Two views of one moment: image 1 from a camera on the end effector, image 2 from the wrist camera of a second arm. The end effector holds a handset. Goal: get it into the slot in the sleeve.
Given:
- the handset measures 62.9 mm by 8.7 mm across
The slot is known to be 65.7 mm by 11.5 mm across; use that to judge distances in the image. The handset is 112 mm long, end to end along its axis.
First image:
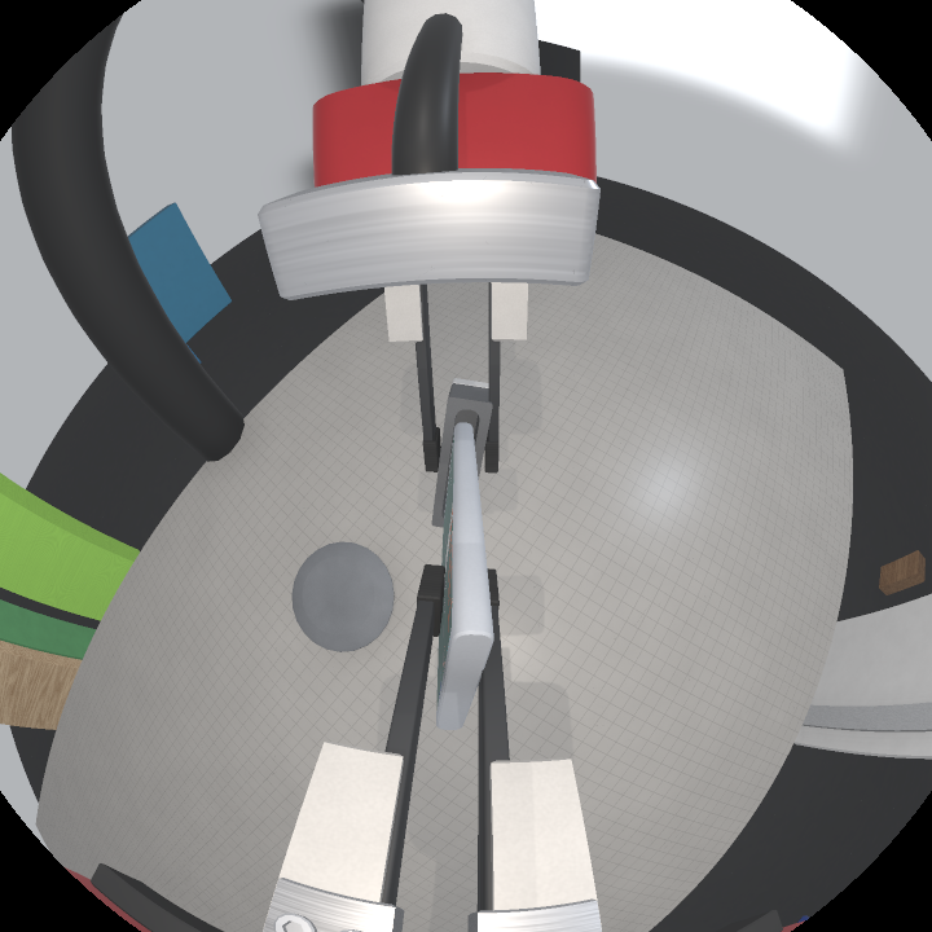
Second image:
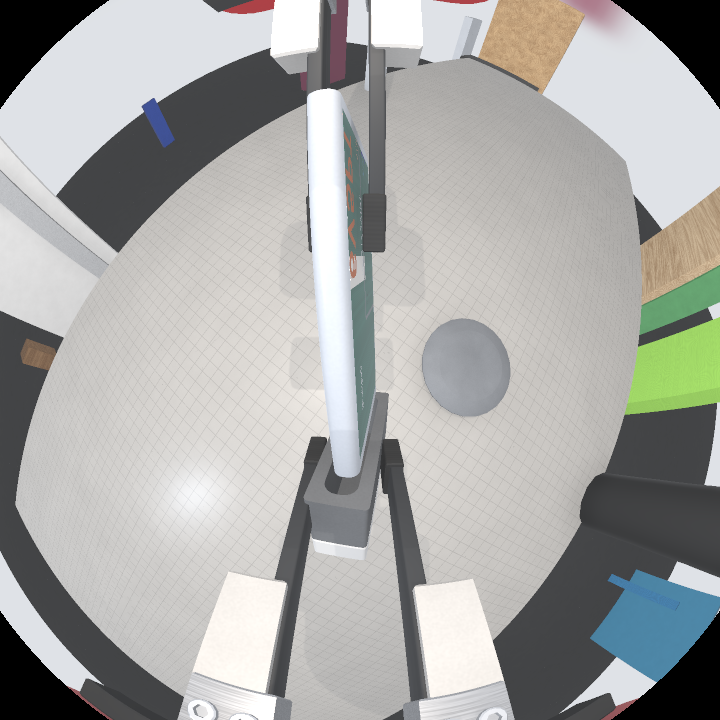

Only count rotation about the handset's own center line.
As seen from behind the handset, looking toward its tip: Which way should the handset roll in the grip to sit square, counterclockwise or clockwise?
counterclockwise
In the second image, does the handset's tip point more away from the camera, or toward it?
away
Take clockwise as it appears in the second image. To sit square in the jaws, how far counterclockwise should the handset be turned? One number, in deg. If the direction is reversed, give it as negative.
3.8
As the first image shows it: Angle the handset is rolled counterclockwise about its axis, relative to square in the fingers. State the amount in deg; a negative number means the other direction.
-3.8
